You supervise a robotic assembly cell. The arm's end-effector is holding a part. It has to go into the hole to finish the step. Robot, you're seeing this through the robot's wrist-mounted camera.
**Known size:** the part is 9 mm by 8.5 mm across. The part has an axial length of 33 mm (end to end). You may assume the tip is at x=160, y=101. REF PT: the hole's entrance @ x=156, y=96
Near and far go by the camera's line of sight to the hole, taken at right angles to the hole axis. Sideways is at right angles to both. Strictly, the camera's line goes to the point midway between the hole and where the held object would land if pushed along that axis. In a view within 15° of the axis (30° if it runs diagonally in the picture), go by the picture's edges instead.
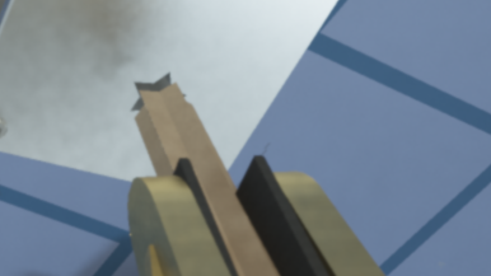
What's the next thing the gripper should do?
Swing the part's back end 2.8 deg right and 2.9 deg closer to the camera, pivoting on its tip. Move the part 5.7 mm farther from the camera. Then slide it straight in.
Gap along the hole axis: 7.5 mm
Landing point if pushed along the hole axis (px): x=144, y=72
